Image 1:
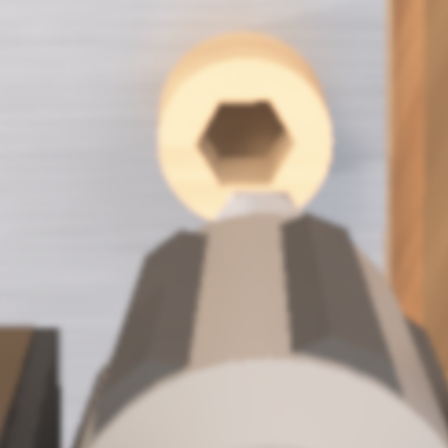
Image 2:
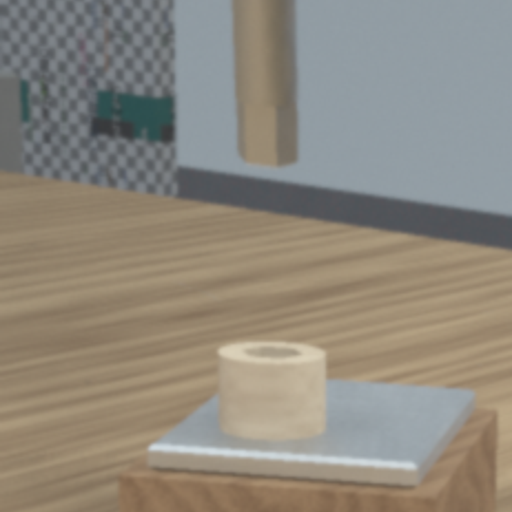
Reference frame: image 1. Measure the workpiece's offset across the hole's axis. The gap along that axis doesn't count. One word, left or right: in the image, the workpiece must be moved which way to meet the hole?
left

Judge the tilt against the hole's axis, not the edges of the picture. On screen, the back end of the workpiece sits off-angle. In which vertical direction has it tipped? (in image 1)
Up

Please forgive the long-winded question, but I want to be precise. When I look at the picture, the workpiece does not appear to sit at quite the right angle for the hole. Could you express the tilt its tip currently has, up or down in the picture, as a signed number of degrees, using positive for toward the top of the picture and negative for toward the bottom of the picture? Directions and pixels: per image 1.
-10°

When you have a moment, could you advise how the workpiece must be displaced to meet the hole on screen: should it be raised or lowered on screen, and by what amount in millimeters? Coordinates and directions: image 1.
Raised, 1 mm
